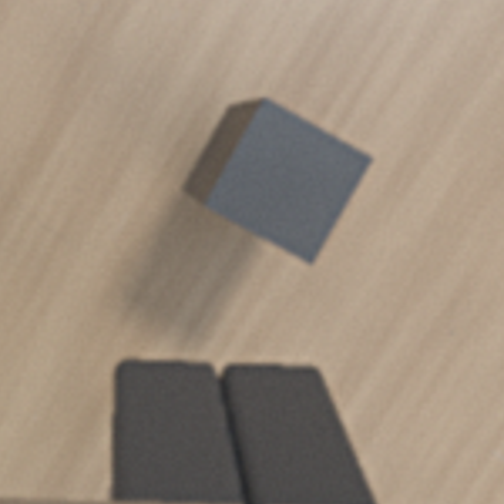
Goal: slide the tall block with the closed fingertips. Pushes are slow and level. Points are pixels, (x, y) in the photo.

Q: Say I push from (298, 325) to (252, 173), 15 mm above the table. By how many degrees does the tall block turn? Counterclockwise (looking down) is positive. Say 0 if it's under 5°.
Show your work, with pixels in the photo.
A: In the photo, it goes mostly up.
The center of mass is at (265, 175). Projected to the push's height, it's at (253, 172).
The push's line passes through the center of mass.
Pushing up, through the center of mass, slides it with almost no turn.
Answer: 0
